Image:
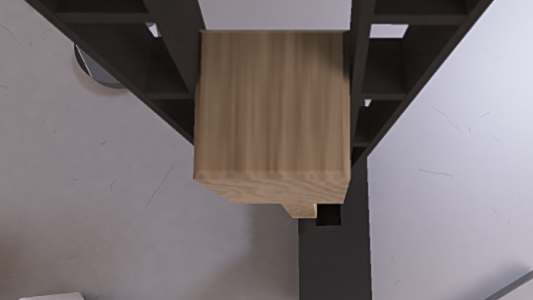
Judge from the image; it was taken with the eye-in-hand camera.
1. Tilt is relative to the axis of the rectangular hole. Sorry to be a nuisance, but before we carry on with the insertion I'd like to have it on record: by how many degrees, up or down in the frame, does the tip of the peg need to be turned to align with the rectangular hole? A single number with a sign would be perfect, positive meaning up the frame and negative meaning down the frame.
-2°

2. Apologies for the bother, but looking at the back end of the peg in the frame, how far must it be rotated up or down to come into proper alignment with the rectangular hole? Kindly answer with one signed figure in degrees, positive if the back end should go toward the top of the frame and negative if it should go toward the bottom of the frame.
+2°

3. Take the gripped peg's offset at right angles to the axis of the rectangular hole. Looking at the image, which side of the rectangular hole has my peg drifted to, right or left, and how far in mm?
Left, 8 mm

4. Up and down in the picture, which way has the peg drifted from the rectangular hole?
Up

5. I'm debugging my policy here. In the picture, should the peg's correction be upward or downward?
Downward
